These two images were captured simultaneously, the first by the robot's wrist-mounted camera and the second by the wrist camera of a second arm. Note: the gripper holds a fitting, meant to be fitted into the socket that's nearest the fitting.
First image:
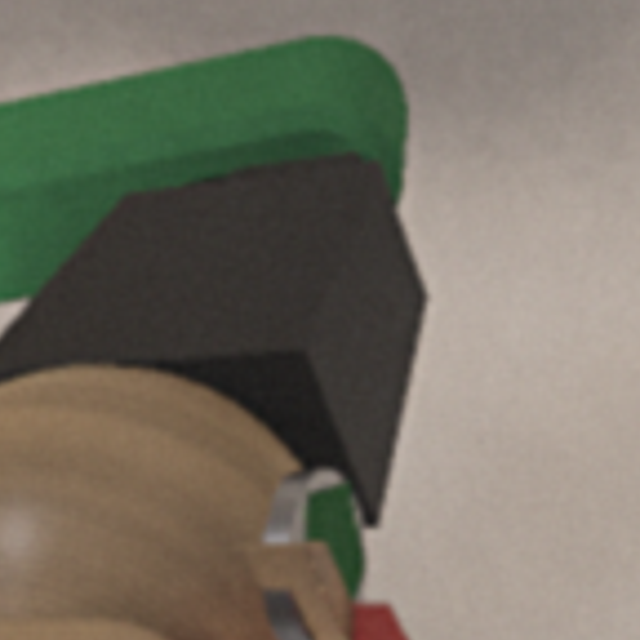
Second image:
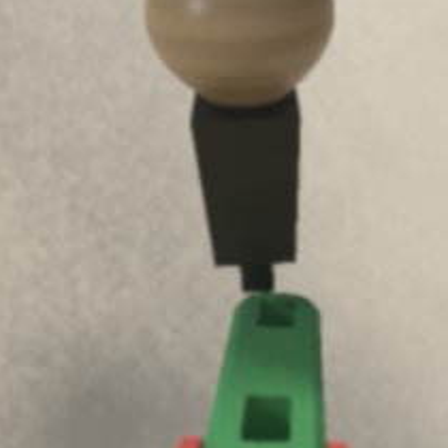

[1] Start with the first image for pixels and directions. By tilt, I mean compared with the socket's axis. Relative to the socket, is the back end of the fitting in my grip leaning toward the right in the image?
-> No
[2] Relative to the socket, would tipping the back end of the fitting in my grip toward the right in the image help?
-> Yes
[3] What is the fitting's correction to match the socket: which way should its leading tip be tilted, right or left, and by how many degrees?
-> Left, 12 degrees
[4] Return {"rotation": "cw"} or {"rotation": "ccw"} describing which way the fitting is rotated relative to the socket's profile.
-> {"rotation": "ccw"}
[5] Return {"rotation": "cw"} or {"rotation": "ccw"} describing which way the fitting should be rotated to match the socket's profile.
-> {"rotation": "cw"}
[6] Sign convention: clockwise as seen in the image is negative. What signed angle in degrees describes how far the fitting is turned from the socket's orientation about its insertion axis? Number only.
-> 3
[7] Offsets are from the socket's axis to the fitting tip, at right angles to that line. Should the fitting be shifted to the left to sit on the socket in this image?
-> Yes
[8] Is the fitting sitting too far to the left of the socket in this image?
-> No
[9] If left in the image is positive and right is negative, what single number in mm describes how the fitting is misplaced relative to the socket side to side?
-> -4.9 mm
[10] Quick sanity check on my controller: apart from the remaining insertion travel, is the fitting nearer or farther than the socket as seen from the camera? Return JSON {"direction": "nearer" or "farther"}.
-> {"direction": "nearer"}
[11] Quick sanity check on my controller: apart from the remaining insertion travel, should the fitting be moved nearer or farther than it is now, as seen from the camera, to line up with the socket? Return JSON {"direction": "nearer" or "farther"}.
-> {"direction": "farther"}
